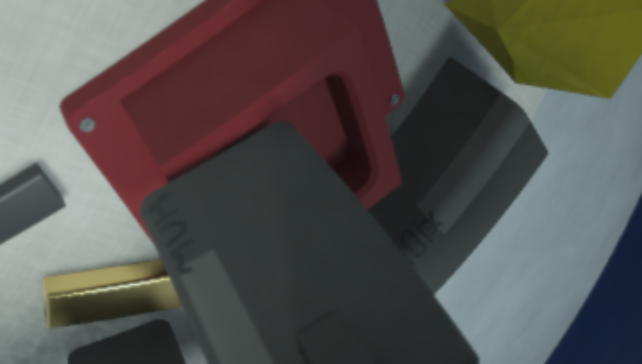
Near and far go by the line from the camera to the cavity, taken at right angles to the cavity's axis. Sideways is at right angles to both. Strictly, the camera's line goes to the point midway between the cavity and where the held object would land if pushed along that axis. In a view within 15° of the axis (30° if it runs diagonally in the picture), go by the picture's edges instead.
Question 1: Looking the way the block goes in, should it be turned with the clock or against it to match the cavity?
Against it
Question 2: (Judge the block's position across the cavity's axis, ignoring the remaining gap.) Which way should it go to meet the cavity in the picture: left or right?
Right
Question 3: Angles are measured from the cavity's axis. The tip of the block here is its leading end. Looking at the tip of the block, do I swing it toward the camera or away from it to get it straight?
Away
